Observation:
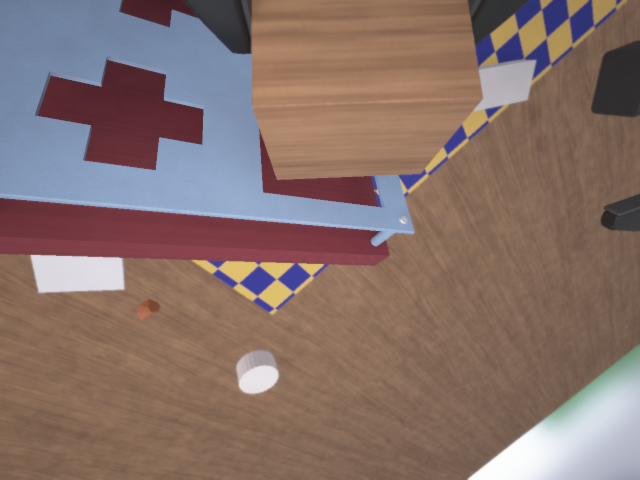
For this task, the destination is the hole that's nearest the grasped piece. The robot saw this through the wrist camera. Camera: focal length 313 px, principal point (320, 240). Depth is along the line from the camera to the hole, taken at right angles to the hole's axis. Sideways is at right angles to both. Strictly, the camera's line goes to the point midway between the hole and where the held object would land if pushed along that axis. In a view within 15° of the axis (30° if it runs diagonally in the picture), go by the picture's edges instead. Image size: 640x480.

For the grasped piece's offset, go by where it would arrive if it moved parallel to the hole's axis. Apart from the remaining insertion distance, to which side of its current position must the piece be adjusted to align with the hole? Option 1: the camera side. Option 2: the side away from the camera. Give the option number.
1
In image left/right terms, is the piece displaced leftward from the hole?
No
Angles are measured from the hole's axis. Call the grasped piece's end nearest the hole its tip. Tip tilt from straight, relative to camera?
25° away from the camera.
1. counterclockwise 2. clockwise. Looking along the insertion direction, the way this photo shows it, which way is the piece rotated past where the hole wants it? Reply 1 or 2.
2
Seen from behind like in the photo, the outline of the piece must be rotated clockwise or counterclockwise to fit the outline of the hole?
counterclockwise
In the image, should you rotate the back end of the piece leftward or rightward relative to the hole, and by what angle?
Rightward, 13°
